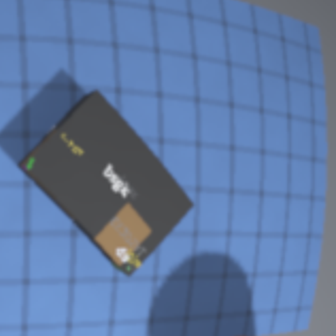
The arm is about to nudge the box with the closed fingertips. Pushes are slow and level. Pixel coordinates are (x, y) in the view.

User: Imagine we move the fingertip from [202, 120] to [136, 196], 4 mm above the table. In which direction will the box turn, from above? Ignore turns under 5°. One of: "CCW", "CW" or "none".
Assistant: CW
